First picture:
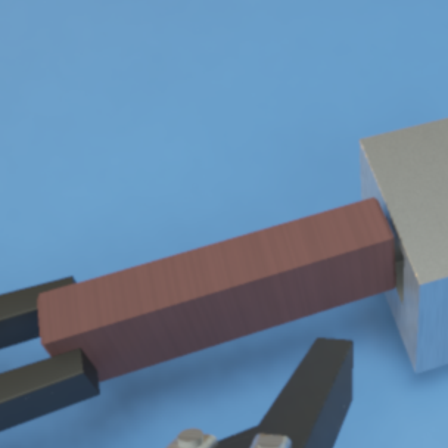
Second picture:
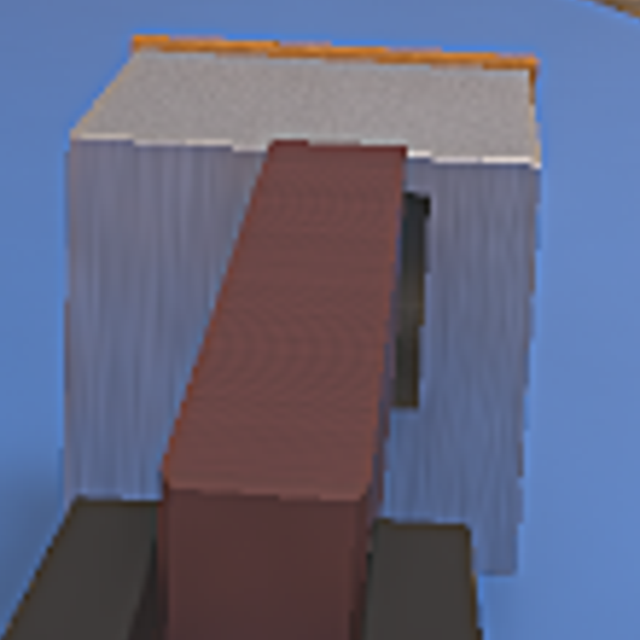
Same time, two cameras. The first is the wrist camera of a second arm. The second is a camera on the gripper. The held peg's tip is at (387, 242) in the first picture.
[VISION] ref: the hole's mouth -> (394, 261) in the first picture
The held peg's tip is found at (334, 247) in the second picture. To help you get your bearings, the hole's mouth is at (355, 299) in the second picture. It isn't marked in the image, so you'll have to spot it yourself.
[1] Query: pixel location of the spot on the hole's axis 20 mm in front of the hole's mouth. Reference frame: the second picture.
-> (347, 344)
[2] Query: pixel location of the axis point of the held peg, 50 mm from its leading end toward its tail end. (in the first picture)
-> (246, 285)
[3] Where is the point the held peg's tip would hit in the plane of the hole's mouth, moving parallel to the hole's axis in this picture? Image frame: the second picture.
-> (335, 244)
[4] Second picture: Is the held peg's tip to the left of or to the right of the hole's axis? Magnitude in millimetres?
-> left, 4.3 mm
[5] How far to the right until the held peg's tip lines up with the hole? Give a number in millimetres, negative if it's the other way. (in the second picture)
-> 4.3
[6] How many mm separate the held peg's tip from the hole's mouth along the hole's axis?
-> 1.5 mm
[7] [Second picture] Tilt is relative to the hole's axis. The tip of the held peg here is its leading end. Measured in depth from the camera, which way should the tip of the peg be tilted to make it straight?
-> Away from the camera
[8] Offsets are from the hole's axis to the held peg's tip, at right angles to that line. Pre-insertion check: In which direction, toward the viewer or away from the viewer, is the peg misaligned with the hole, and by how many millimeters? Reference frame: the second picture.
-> Toward the viewer, 7.3 mm
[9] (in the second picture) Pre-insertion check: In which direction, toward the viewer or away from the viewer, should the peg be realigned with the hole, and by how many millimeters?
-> Away from the viewer, 7.3 mm
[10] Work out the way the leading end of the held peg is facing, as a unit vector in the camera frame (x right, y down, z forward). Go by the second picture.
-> [0.11, -0.23, 0.97]
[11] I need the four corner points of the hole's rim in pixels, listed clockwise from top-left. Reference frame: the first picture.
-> (386, 213), (404, 257), (403, 307), (386, 265)
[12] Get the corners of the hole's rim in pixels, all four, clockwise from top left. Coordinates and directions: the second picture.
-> (291, 185), (430, 194), (418, 411), (282, 402)
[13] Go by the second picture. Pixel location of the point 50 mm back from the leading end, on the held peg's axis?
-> (308, 382)
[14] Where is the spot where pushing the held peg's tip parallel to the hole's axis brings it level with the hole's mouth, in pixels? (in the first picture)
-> (392, 241)
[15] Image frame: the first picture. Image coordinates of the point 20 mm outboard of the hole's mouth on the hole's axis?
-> (340, 276)
